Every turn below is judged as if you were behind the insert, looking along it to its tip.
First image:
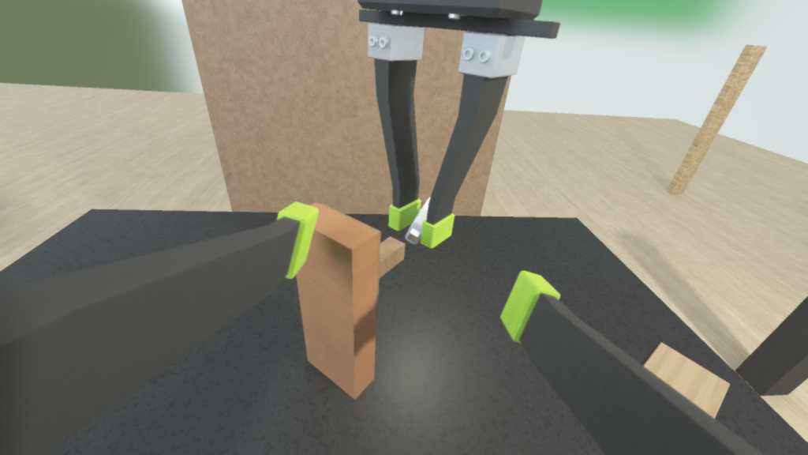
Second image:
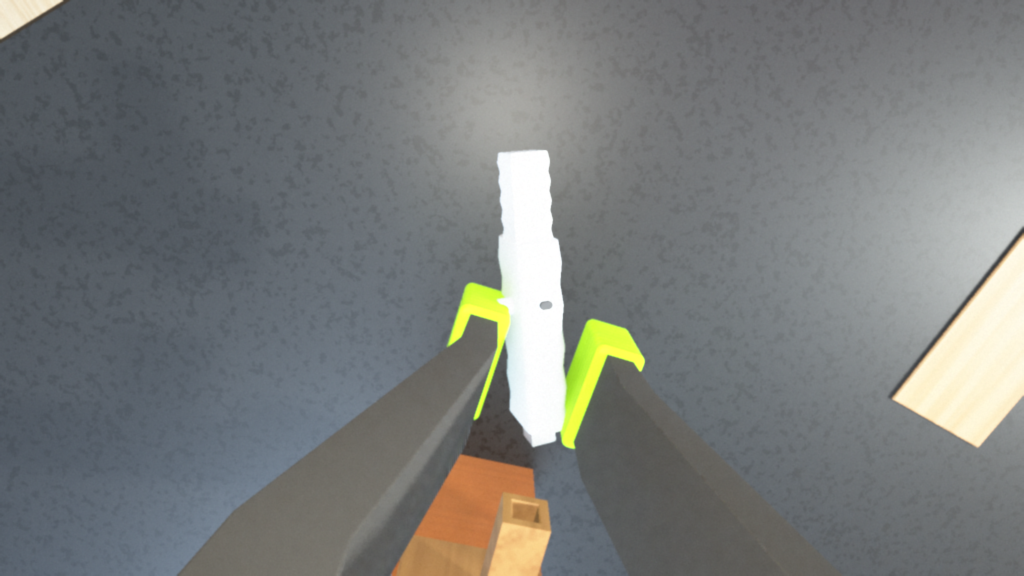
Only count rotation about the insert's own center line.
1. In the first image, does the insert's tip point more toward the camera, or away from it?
Toward
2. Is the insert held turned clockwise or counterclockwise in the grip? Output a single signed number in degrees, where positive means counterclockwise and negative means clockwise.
20
